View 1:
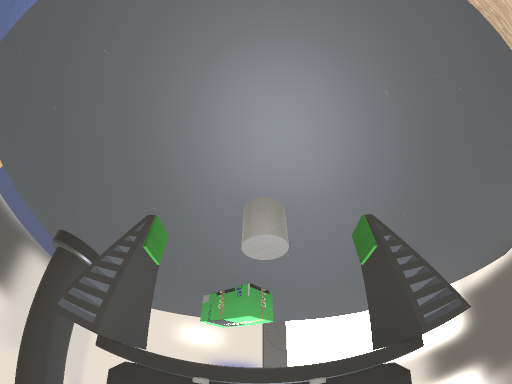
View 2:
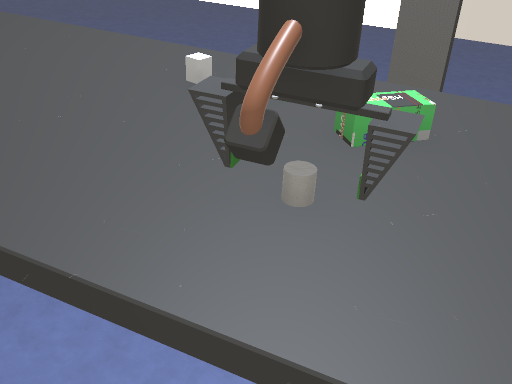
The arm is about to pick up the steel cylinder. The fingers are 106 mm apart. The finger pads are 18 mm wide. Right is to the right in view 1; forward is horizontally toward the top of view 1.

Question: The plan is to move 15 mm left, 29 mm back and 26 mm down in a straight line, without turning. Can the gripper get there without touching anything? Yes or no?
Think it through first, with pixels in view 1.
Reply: Path of the gripper's tip: [260, 228] to [238, 224]
Height above the table: 32 mm to 6 mm
Nothing is in the way.
Answer: Yes
